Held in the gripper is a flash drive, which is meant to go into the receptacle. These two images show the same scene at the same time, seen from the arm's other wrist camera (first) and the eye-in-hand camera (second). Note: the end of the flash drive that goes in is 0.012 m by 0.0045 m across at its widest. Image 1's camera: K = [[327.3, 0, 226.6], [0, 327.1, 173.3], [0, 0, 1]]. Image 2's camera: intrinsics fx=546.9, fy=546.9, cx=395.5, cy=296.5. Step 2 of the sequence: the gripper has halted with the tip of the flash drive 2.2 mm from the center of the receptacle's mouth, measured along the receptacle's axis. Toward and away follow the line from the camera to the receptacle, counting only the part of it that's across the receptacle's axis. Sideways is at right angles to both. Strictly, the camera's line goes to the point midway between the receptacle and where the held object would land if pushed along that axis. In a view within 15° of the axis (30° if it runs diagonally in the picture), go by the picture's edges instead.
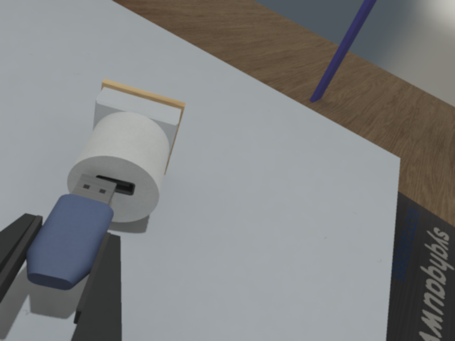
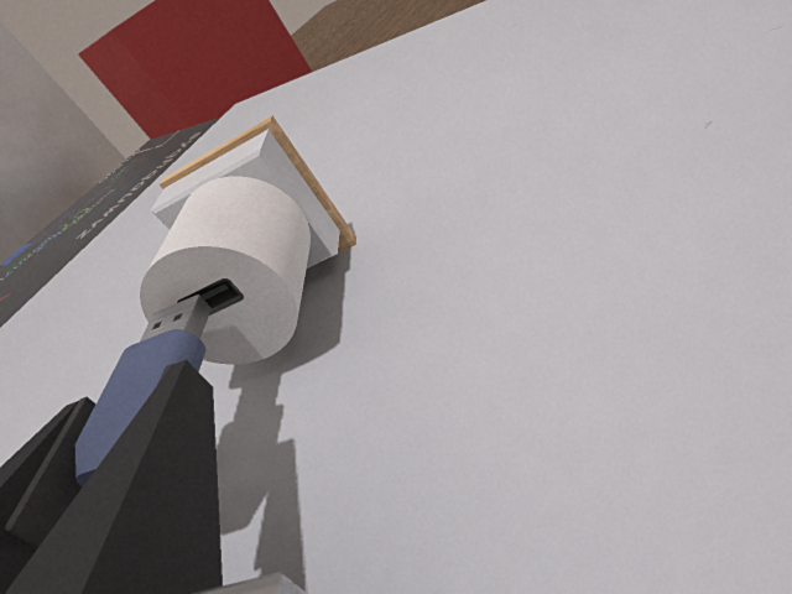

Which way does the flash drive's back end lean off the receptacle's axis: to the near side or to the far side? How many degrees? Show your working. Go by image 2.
Tip at (182, 310)
20 mm back along its center line: (151, 382)
If it were straight, that would be at (152, 380)
The difference has a component of 2.4 px to the far side
At about 3.57 px/mm, that's 2.4 / 3.57 = 0.7 mm
Its back end leans asin(0.7 / 20) = 2° that way, so its tip points to the near side
So: far side, 2 degrees
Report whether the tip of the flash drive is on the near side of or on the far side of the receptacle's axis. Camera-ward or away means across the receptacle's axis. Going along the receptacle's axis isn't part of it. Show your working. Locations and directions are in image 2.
Image 2: tip at (182, 310), receptacle at (210, 300)
Image 1: tip at (99, 182), receptacle at (115, 185)
Let g be the gap along the axis, d the offset away from image 2's camera, and s the offset to the right in image 2
s ≈ -4.4 mm
In image 2 it looks 3.9 mm out along the axis: 0.67 g + 0.74 d + 0.02 s = 3.9
In image 1 it looks -5.4 mm across the axis (right is positive): -0.75 d + 0.66 s = -5.4
Solving: g = 2.3 mm, d = 3.3 mm
So: far side
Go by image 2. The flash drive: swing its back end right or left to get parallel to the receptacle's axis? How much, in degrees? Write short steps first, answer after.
Tip at (182, 310)
20 mm back along its center line: (151, 382)
If it were straight, that would be at (152, 380)
The difference has a component of 0.6 px left
At about 5.81 px/mm, that's 0.6 / 5.81 = 0.1 mm
Its back end leans asin(0.1 / 20) = 0° that way
So: 0 degrees
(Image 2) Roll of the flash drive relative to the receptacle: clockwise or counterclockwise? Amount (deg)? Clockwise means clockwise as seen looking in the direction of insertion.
clockwise, 3 degrees
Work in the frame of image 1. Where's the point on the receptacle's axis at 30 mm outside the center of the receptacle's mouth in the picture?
(89, 252)
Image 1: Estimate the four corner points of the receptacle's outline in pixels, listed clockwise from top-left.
(97, 176), (133, 184), (131, 194), (96, 186)
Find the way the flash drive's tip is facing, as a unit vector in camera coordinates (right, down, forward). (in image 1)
[0.02, -0.64, 0.77]
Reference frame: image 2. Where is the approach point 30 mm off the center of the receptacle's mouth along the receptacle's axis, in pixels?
(168, 410)
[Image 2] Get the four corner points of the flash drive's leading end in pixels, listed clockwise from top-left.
(153, 312), (199, 293), (212, 308), (167, 326)
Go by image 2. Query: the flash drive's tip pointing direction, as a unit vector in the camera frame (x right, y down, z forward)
[-0.01, -0.65, 0.76]
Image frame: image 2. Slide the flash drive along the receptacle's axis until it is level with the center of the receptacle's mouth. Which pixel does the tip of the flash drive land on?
(185, 303)
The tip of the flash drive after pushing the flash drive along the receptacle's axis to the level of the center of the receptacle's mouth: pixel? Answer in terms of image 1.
(100, 178)
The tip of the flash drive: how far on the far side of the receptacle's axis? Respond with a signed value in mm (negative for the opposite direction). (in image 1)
-0.9
